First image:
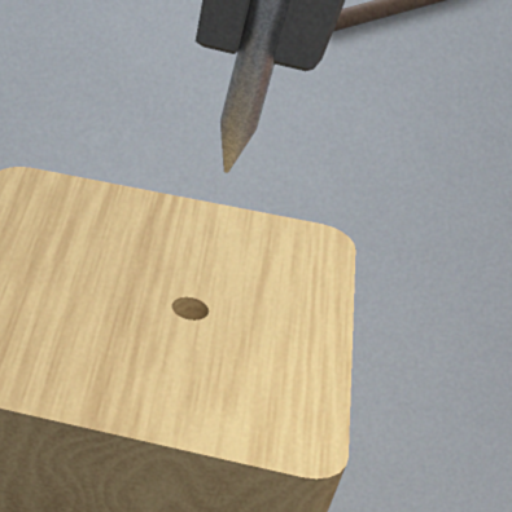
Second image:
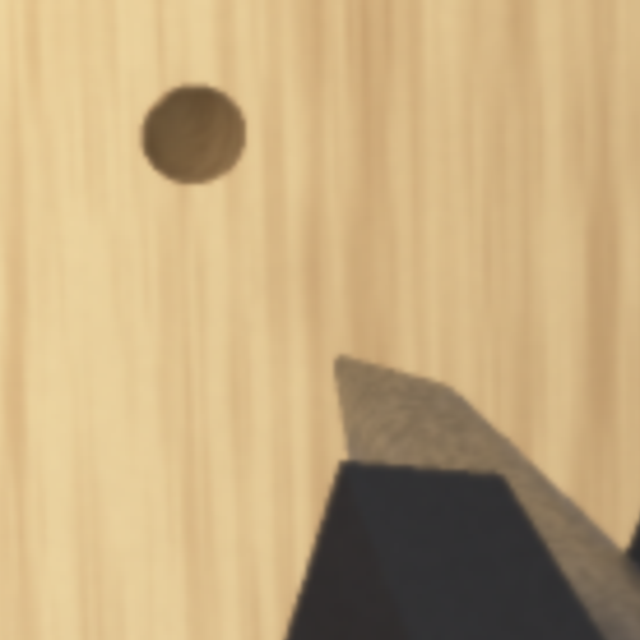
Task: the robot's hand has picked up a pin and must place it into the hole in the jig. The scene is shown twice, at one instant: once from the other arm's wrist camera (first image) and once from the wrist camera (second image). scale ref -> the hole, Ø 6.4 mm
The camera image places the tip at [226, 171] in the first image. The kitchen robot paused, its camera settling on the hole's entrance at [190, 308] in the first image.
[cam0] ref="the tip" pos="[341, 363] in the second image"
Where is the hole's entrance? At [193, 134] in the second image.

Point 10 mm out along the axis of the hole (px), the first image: [201, 261]
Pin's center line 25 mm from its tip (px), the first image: [264, 27]
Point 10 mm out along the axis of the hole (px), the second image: [246, 185]
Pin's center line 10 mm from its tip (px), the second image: [425, 453]
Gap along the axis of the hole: 25.3 mm
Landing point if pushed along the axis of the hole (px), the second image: [188, 197]
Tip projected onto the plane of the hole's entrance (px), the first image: [195, 295]

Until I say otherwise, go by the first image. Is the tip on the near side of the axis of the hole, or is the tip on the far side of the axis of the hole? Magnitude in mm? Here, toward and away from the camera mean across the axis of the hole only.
Far side, 4.0 mm

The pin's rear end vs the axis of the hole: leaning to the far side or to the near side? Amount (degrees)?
Near side, 1°
